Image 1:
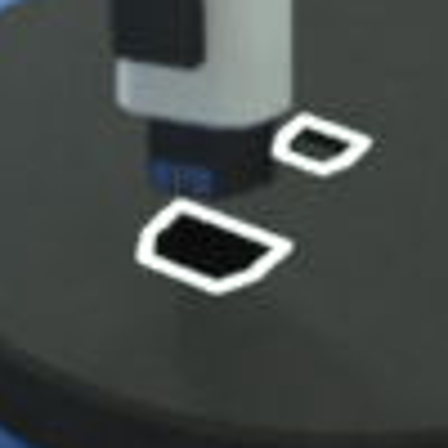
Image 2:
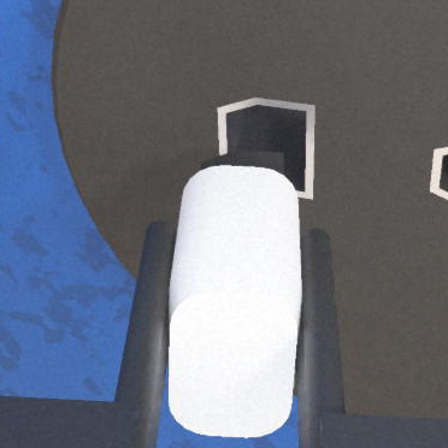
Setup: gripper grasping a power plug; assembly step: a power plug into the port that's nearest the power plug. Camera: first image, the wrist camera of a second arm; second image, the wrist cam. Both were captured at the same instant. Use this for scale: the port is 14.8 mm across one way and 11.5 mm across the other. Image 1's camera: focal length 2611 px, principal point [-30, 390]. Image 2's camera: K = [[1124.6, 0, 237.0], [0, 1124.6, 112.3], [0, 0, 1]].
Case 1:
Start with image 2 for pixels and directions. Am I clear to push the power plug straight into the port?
No. Tilt the power plug's tail end 9 degrees left and 15 degrees to the far side, pivoting on its tip. Turn it 2 degrees counterclockwise, as seen from its tail end. Move the power plug 1.0 mm right. Then guide it straight in.
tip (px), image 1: [205, 183]
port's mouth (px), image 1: [206, 248]
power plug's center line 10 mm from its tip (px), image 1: [204, 107]
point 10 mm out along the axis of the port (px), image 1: [209, 185]
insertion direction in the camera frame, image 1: [0.01, 0.77, 0.64]
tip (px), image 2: [240, 195]
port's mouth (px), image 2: [266, 146]
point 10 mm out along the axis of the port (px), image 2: [249, 193]
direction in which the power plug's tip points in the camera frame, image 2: [0.03, -0.44, 0.90]
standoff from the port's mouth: 10.8 mm
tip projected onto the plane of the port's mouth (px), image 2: [259, 145]
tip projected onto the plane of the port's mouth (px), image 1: [202, 252]
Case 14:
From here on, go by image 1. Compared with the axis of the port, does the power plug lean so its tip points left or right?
right
